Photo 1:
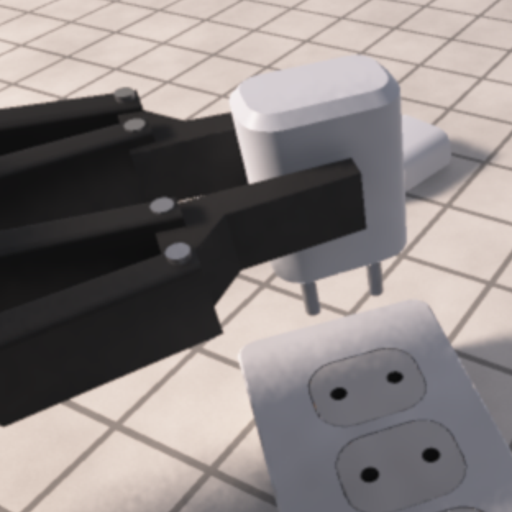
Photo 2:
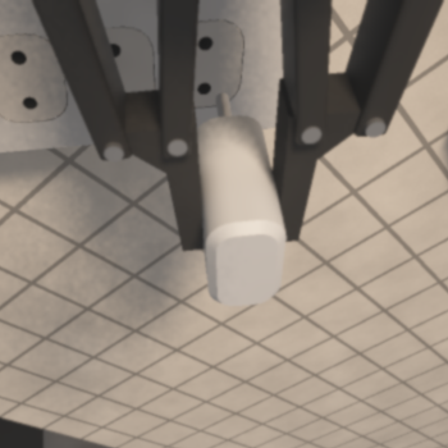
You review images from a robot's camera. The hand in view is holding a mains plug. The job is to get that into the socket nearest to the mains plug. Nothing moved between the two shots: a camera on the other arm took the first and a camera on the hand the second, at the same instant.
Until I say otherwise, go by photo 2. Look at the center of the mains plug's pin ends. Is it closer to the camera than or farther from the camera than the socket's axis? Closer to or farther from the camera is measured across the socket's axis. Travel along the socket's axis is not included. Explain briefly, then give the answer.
Photo 2: leading end at (222, 121), socket at (204, 66)
Photo 1: leading end at (345, 301), socket at (367, 385)
Let g be the gap along the axis, d the offset away from photo 2's camera, and s the offset to the right in photo 2
s ≈ 0.8 mm
In photo 2 it looks 18.4 mm out along the axis: 0.56 g + 0.83 d = 18.4
In photo 1 it looks -2.7 mm across the axis (right is positive): 0.9 d - 0.44 s = -2.7
Solving: g = 36.7 mm, d = -2.6 mm
=> closer
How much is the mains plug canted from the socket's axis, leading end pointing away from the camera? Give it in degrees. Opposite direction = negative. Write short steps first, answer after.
Leading end at (222, 121)
50 mm back along its center line: (239, 229)
If it were straight, that would be at (251, 228)
The difference has a component of 2.2 px closer to the camera
At about 2.24 px/mm, that's 2.2 / 2.24 = 1.0 mm
Its rear end leans asin(1.0 / 50) = 1° that way, so its leading end points farther from the camera
=> 1
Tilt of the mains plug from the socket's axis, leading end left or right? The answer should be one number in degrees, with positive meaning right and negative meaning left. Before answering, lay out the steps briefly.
Leading end at (222, 121)
50 mm back along its center line: (239, 229)
If it were straight, that would be at (251, 228)
The difference has a component of 12.2 px left
At about 3.44 px/mm, that's 12.2 / 3.44 = 3.5 mm
Its rear end leans asin(3.5 / 50) = 4° that way, so its leading end points right
=> 4
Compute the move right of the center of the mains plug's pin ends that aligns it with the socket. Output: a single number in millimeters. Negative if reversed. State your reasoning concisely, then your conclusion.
Leading end at (222, 121), socket at (204, 66)
Gap along the axis ≈ 36.7 mm
Pushed straight in, it lands at (205, 60)
Its miss has a component of 2.3 px right
Scale that way ≈ 2.66 px/mm
Offset = 2.3 / 2.66 = 0.9 mm
=> -0.9
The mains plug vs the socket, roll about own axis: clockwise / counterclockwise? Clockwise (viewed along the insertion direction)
counterclockwise
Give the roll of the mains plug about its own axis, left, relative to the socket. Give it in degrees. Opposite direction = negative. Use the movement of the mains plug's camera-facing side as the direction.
4
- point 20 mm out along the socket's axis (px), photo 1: (360, 341)
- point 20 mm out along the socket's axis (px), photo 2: (213, 98)
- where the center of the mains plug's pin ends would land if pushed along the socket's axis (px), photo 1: (358, 387)
